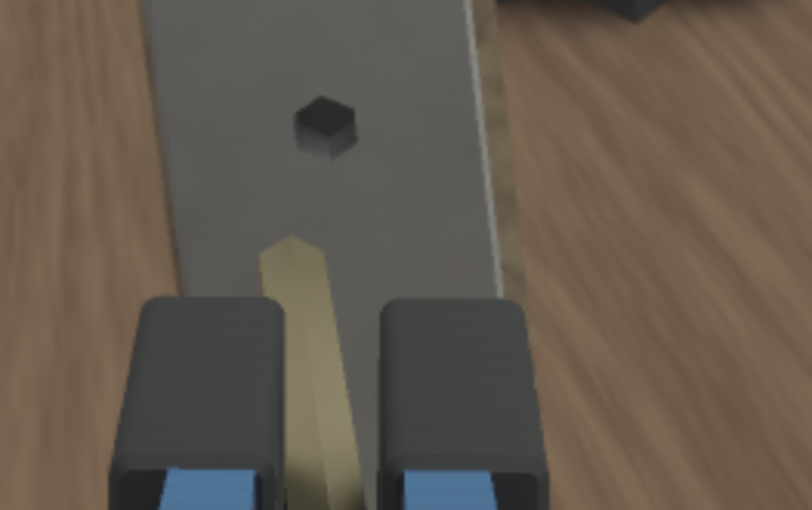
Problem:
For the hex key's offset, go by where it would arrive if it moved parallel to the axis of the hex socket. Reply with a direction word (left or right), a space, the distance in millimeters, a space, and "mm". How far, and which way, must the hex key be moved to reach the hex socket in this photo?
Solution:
right 2 mm
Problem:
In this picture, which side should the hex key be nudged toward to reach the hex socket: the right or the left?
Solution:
It should be nudged toward the right.
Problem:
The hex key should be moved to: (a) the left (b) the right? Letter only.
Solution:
b
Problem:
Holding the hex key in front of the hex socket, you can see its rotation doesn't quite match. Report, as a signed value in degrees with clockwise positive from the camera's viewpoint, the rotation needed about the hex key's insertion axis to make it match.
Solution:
-7.3 degrees
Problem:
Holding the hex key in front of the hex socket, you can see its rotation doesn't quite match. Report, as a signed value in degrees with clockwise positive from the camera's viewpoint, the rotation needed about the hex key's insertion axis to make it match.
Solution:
-7.3 degrees
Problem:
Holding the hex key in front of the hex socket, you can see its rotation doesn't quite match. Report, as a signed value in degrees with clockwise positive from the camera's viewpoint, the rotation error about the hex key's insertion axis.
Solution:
+7.3 degrees
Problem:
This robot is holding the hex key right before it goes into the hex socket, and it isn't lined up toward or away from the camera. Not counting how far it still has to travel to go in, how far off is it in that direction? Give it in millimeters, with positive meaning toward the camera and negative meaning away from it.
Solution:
-3 mm
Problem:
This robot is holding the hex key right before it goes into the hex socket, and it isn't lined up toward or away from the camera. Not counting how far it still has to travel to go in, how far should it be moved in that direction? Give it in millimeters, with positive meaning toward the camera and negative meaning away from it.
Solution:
+3 mm
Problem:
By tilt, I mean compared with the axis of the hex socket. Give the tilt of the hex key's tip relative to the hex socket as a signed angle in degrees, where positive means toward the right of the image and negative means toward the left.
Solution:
-4.8°
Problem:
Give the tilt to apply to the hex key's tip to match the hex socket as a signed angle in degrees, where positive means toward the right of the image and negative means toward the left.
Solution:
+4.8°
